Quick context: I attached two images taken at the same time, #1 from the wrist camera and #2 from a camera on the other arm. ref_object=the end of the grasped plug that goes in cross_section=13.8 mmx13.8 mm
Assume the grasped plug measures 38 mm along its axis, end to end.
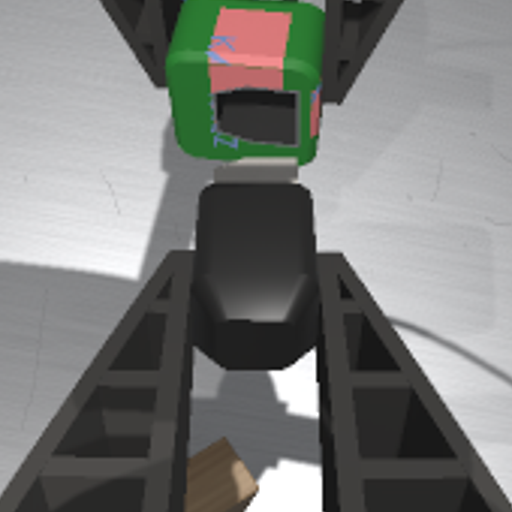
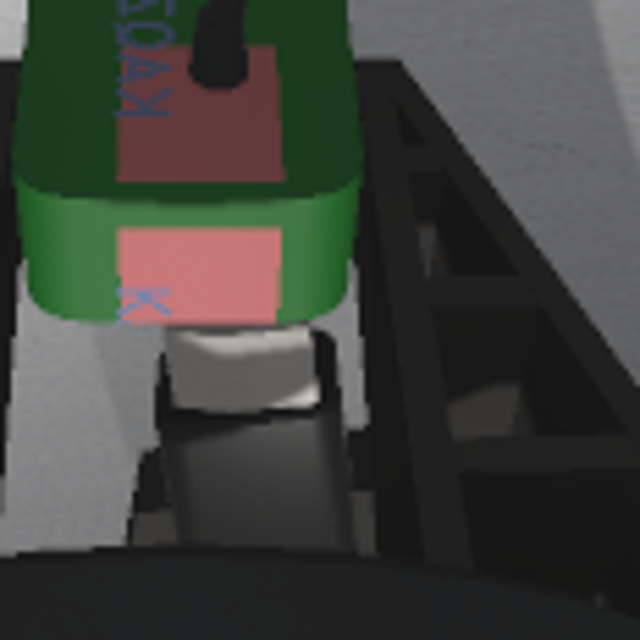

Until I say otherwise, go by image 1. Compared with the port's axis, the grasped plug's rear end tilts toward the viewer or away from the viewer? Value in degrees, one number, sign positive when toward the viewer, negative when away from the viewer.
20

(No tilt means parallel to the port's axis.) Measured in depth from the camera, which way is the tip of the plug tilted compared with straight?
Away from the camera

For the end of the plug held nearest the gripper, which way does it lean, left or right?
right

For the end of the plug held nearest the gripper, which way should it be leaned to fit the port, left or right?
left

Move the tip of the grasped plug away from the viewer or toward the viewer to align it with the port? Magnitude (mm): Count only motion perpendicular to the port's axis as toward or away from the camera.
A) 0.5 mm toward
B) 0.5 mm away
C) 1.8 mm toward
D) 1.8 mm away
C
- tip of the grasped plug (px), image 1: [255, 190]
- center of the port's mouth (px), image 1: [256, 116]
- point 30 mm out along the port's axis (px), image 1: [229, 255]
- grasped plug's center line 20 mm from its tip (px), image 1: [255, 264]
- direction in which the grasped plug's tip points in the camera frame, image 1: [0.01, -0.69, 0.72]
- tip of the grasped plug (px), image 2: [234, 295]
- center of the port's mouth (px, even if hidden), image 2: [216, 205]
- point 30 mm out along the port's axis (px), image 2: [212, 405]
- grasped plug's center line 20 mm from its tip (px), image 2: [258, 460]
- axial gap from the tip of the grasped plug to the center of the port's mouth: 15.0 mm
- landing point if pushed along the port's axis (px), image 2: [237, 187]
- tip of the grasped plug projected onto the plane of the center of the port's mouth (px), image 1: [267, 124]
